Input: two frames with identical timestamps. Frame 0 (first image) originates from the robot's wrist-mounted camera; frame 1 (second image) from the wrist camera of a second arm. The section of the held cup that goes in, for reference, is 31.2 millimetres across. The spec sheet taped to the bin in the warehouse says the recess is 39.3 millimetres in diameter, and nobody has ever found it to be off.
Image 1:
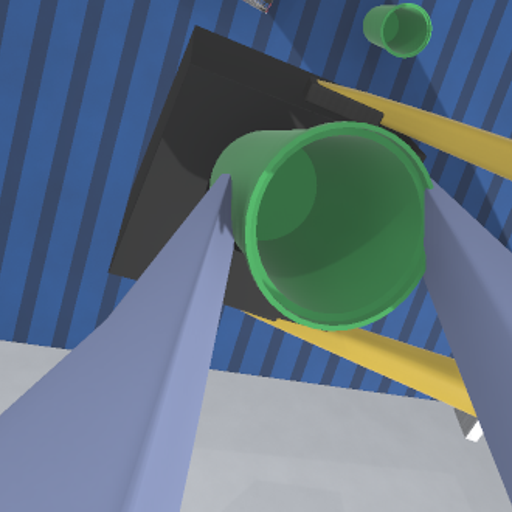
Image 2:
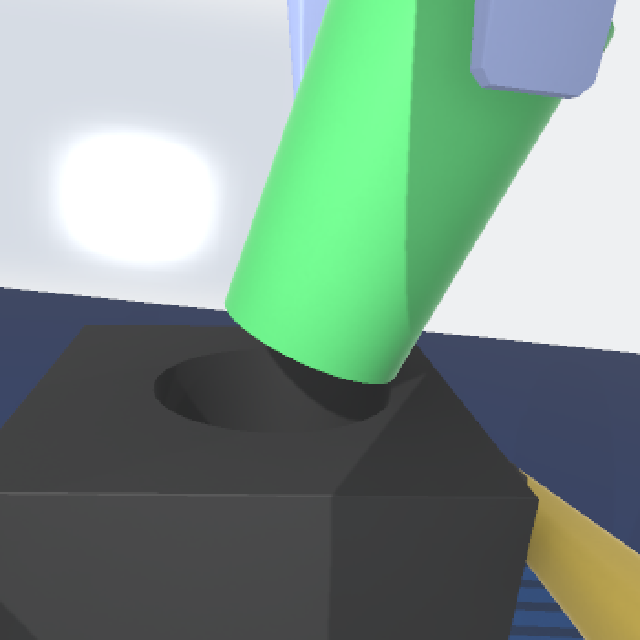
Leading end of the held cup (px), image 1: [266, 186]
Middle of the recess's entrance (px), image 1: [272, 200]
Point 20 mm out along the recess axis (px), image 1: [280, 238]
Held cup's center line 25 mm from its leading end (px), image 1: [296, 201]
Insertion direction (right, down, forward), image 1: [-0.14, -0.38, 0.91]
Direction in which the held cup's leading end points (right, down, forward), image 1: [-0.33, -0.05, 0.94]
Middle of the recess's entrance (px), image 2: [272, 384]
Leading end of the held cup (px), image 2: [310, 335]
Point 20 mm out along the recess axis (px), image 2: [275, 261]
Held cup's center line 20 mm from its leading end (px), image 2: [363, 222]
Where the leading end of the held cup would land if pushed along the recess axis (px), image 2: [308, 373]
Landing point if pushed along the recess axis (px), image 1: [263, 176]
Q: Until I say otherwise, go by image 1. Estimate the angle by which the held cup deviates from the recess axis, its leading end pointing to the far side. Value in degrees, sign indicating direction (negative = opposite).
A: +16
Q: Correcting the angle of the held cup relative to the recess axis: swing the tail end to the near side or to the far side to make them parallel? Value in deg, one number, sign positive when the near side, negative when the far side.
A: -16
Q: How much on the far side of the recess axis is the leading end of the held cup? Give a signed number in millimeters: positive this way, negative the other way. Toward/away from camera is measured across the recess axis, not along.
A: -8.5
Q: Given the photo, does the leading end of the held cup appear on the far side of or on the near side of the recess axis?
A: Near side
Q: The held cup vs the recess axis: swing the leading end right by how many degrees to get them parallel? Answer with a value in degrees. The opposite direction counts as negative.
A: +14
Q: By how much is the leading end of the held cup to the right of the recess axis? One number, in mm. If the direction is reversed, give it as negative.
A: -0.9
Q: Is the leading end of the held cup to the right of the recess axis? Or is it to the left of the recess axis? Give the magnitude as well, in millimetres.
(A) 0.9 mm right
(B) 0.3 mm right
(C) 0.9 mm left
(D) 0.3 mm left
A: C
